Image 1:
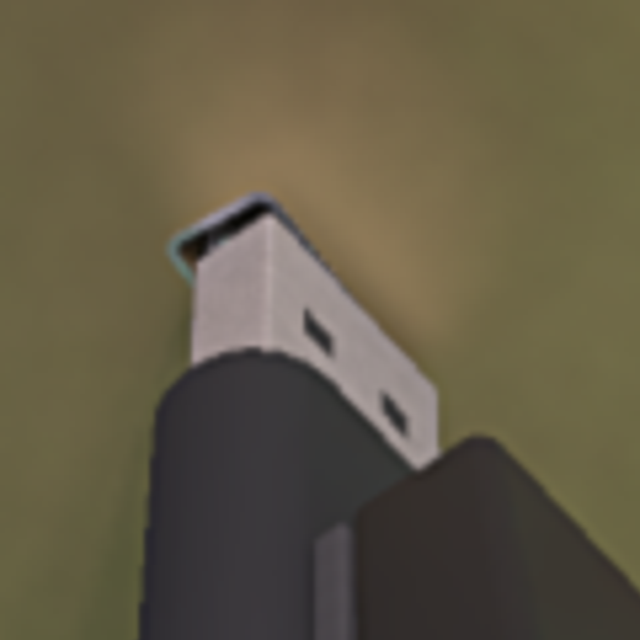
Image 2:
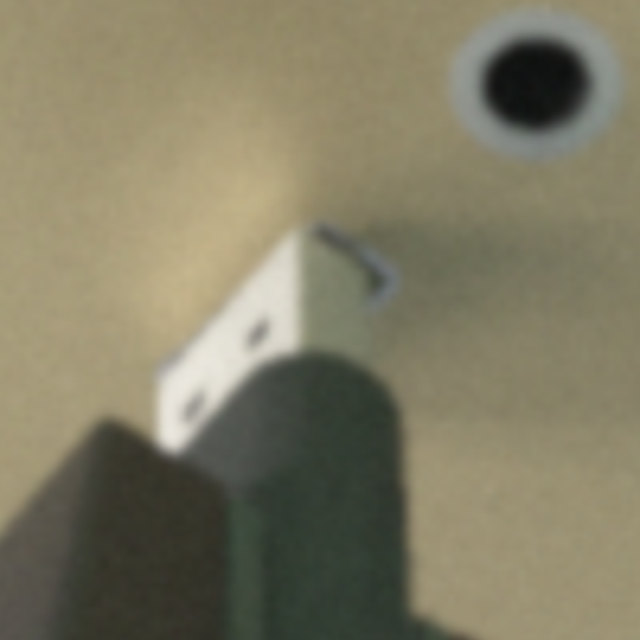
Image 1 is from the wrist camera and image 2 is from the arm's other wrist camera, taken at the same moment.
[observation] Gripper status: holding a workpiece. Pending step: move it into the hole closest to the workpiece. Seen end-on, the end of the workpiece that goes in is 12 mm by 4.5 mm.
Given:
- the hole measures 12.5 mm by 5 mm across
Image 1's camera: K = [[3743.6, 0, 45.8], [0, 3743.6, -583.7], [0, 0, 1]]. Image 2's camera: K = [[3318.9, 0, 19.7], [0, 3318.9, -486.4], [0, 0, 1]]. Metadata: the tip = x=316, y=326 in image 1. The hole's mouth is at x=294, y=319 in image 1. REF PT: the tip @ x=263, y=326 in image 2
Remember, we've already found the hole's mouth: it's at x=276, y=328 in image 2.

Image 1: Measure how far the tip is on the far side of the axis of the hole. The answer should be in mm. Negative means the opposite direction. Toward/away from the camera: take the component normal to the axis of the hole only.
0
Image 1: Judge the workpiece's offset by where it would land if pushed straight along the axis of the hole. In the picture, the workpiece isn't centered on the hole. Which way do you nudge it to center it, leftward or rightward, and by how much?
Leftward, 1 mm
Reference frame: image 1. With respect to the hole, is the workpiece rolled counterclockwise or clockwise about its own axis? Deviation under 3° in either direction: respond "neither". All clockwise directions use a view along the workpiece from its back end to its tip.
Counterclockwise
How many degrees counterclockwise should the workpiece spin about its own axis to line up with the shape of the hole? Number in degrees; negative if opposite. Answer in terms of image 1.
-5.2
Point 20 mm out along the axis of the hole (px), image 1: x=291, y=605
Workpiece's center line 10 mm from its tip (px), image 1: x=316, y=460
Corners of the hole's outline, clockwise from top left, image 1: x=171, y=246, x=262, y=195, x=416, y=392, x=326, y=441
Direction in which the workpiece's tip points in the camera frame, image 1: [0.07, -0.35, 0.94]
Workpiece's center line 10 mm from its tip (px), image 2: x=262, y=447
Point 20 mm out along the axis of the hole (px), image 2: x=278, y=582
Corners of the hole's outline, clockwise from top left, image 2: x=161, y=375, x=321, y=223, x=394, y=279, x=233, y=430
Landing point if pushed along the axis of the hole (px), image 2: x=263, y=313
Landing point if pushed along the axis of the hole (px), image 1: x=316, y=312
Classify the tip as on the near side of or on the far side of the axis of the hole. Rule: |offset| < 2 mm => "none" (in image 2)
none
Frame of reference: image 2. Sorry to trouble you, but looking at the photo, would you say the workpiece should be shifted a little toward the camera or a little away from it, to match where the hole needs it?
away
